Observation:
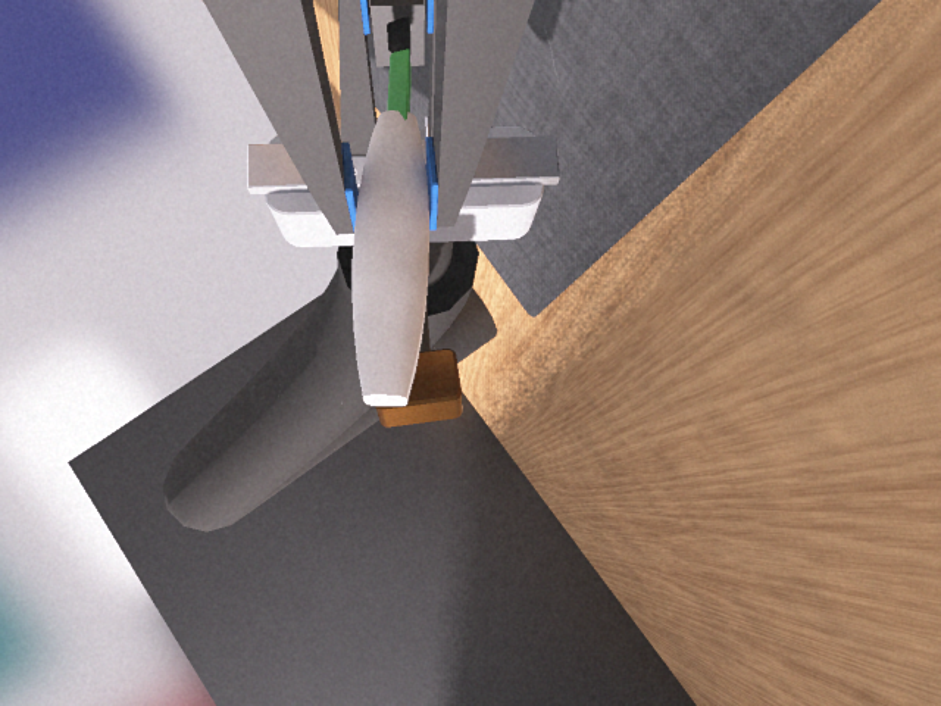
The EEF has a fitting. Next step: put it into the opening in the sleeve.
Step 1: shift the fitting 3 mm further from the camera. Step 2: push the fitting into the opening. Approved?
Not yet. Tilt the fitting's back end 4.6° to the right, pivoting on its tip. Then make that move, and slide it straight in.
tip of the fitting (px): (400, 66)
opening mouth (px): (399, 37)
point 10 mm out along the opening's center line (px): (400, 71)
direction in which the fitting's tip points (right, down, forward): [0.02, -0.96, 0.27]
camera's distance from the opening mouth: 18.3 cm
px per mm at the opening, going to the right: 4.0
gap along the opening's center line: 11 mm
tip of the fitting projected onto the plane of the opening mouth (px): (398, 28)
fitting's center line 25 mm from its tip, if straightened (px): (405, 158)
